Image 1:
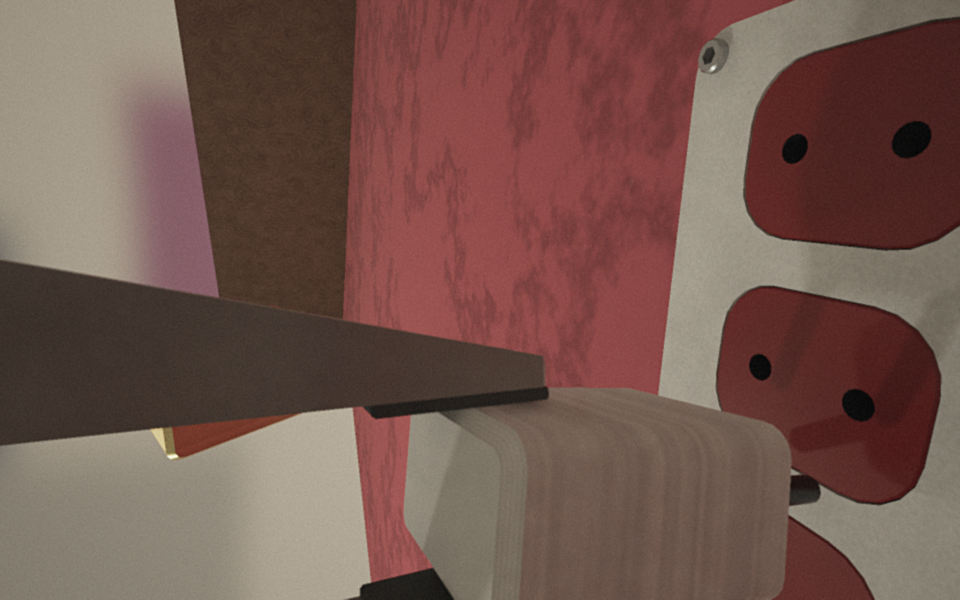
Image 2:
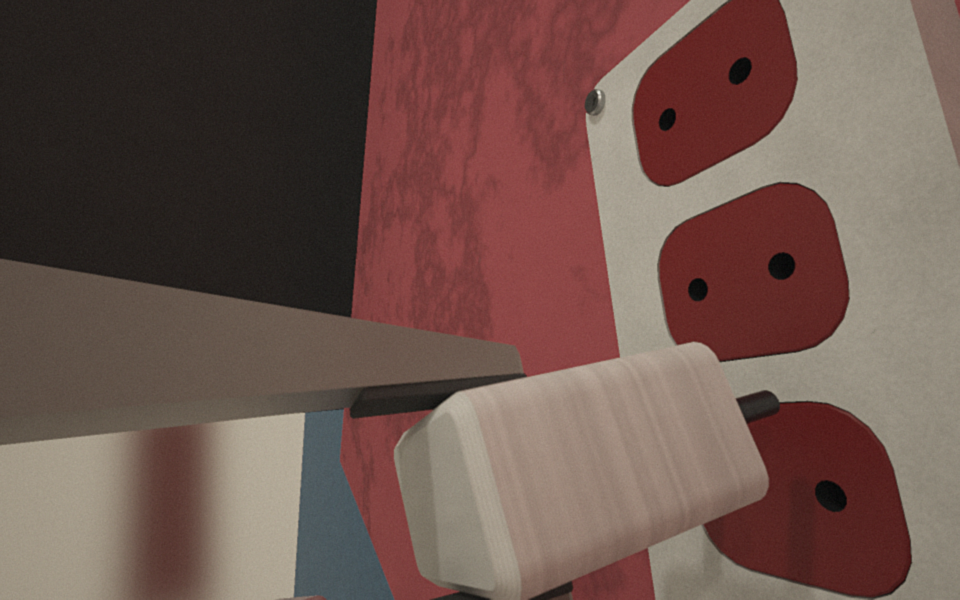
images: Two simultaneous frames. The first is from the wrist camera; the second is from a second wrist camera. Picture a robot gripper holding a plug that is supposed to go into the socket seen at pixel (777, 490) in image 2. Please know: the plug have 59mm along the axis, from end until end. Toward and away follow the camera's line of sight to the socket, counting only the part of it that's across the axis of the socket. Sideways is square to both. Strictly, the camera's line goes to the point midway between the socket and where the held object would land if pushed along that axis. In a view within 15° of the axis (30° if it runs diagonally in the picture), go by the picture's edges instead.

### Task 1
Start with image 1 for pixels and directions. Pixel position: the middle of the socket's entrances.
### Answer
[804, 384]
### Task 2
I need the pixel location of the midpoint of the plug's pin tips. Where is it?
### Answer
[755, 470]
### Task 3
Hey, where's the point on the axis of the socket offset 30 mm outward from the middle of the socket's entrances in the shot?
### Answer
[663, 398]
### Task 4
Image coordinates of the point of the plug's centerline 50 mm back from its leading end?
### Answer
[500, 489]
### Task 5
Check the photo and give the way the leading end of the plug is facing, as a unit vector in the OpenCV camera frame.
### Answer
[0.91, 0.08, 0.40]
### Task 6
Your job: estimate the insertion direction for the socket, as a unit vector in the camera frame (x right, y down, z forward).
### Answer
[0.95, -0.02, 0.33]
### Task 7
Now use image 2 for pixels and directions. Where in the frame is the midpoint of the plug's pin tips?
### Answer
[727, 413]
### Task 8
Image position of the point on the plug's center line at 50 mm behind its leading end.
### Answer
[488, 487]
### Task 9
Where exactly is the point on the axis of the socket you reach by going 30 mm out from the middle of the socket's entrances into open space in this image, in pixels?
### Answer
[662, 520]
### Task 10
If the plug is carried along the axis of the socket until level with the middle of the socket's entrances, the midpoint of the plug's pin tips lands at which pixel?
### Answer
[758, 409]
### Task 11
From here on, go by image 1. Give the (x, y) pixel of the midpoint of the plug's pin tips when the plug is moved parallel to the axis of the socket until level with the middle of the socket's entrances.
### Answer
[794, 463]
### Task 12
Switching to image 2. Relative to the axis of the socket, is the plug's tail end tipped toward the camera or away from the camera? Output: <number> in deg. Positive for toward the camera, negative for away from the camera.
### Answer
-5
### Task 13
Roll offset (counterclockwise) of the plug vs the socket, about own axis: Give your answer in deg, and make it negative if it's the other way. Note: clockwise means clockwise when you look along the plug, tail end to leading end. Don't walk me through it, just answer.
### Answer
11
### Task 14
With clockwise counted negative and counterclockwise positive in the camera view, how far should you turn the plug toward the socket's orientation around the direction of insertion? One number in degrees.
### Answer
-11°
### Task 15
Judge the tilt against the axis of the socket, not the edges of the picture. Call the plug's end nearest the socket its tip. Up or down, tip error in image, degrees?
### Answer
Up 6°
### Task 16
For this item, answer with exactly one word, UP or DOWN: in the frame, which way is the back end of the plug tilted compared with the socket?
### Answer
DOWN
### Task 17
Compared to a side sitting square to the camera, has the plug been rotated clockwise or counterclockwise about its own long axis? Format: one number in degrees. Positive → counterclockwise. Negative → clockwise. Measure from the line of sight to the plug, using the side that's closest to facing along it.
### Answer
-1
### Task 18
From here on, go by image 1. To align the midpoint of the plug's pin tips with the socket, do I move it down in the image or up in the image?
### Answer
up
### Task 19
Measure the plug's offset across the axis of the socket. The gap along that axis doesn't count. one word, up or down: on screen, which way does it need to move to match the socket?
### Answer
up
